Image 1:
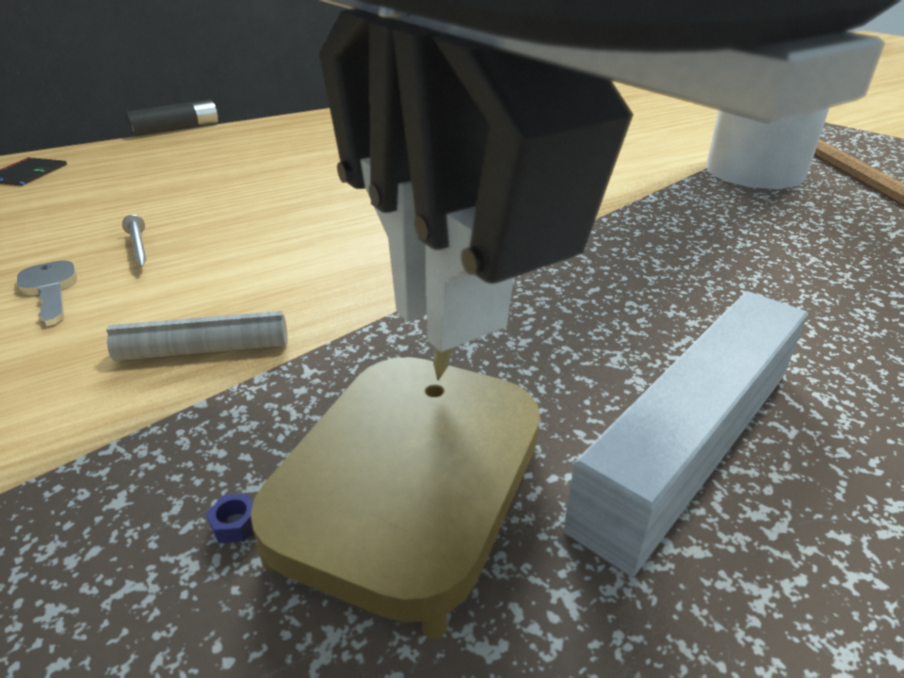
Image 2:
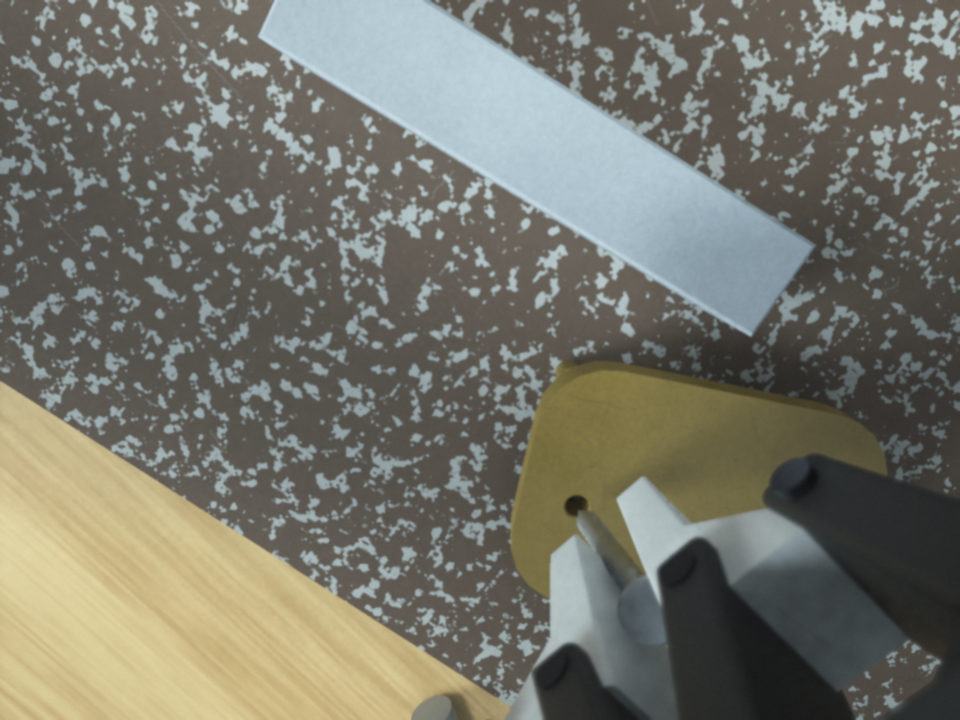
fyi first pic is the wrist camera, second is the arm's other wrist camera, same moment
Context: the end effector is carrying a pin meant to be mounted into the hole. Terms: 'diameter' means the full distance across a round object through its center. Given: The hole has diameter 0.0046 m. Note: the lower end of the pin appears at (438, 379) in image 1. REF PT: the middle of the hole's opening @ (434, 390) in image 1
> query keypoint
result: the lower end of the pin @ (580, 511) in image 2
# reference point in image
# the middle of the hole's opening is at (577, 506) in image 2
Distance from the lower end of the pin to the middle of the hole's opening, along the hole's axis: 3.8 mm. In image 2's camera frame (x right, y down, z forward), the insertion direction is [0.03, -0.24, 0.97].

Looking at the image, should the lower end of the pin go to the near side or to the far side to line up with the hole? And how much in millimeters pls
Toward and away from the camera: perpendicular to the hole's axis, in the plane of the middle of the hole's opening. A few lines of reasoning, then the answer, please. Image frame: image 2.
Image 2: leading end at (580, 511), hole at (577, 506)
Image 1: leading end at (438, 379), hole at (434, 390)
Let g be the gap along the axis, d the offset away from image 2's camera, and s the offset to the right in image 2
s ≈ 0.3 mm
In image 2 it looks 0.9 mm out along the axis: 0.45 g + 0.89 d = 0.9
In image 1 it looks 2.8 mm out along the axis: 0.77 g - 0.02 d - 0.64 s = 2.8
Solving: g = 3.9 mm, d = -0.9 mm
Final answer: 0.9 mm to the far side
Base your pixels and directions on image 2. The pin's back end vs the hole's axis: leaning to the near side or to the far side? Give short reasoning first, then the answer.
Leading end at (580, 511)
30 mm back along its center line: (628, 576)
If it were straight, that would be at (605, 607)
The difference has a component of 23.4 px to the near side
At about 6.22 px/mm, that's 23.4 / 6.22 = 3.8 mm
Its back end leans asin(3.8 / 30) = 7° that way, so its leading end points to the far side
Final answer: near side
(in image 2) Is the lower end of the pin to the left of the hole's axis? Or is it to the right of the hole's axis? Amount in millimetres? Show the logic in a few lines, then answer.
Leading end at (580, 511), hole at (577, 506)
Gap along the axis ≈ 3.8 mm
Pushed straight in, it lands at (577, 502)
Its miss has a component of 1.6 px right
Scale that way ≈ 5.21 px/mm
Offset = 1.6 / 5.21 = 0.3 mm
Final answer: 0.3 mm right
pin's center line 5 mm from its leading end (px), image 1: (440, 365)
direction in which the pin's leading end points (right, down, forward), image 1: [-0.13, 0.73, 0.67]
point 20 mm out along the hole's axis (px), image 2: (591, 562)
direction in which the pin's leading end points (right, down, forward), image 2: [-0.08, -0.08, 0.99]
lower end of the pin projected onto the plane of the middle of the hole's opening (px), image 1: (438, 391)
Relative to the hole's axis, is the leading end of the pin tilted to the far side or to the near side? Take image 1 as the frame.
far side
